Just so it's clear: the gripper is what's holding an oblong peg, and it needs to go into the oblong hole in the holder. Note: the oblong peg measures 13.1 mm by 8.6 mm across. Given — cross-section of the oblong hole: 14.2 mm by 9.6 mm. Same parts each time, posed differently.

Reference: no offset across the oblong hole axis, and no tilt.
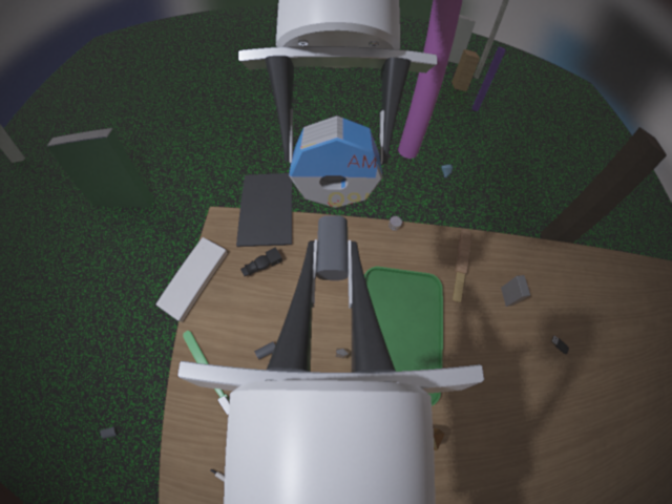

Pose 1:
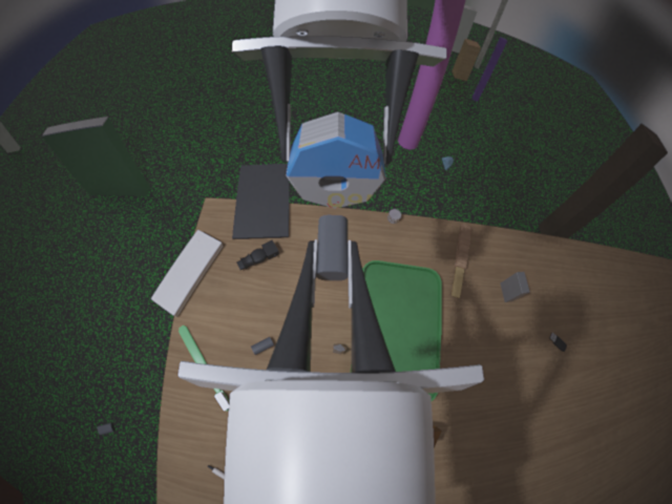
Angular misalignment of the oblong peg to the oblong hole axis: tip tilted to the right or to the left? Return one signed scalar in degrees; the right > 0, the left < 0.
0

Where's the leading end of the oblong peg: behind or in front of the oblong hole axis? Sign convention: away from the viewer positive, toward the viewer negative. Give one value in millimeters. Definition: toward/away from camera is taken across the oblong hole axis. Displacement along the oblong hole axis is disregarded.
4.9

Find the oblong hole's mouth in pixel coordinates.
(333, 183)

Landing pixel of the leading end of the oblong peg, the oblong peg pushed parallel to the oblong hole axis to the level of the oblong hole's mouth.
(333, 190)

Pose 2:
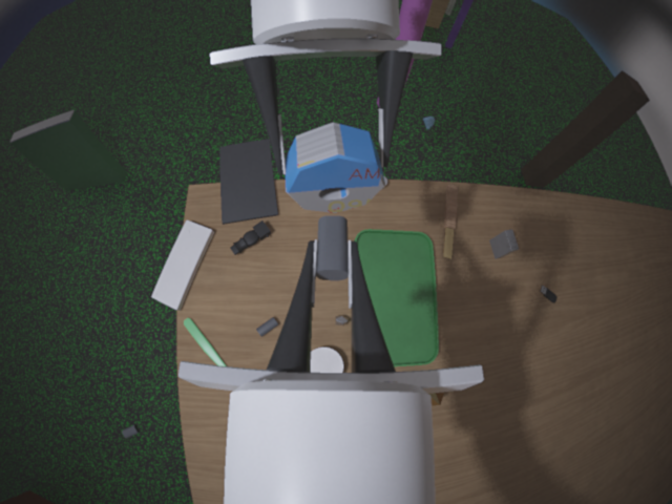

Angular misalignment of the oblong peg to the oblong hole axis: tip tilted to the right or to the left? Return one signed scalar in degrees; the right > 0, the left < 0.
6

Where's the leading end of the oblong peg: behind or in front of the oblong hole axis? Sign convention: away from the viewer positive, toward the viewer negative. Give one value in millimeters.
0.0

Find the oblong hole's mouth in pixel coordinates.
(334, 193)

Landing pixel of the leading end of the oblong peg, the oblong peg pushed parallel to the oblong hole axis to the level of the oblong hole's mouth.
(329, 194)

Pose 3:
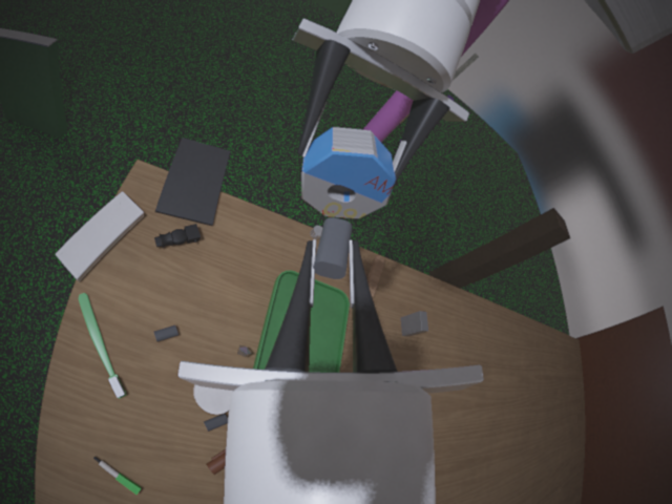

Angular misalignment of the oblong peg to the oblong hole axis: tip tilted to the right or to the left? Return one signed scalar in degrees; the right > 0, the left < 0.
7

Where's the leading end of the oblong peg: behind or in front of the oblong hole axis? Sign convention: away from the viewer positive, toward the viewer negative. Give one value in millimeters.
3.4

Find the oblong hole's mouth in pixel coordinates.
(341, 193)

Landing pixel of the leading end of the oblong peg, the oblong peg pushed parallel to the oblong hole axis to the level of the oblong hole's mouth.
(338, 198)
